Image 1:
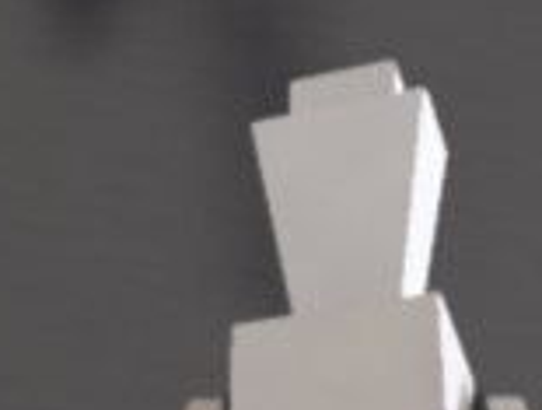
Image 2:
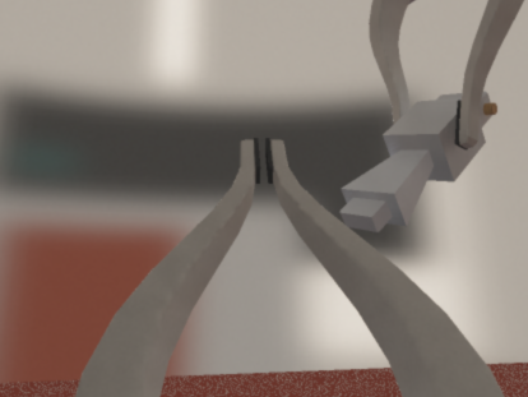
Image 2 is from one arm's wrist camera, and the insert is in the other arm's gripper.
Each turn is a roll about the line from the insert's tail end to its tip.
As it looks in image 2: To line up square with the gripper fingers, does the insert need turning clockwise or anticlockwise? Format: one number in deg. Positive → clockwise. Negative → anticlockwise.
-16.6
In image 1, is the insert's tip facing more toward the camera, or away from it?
Away
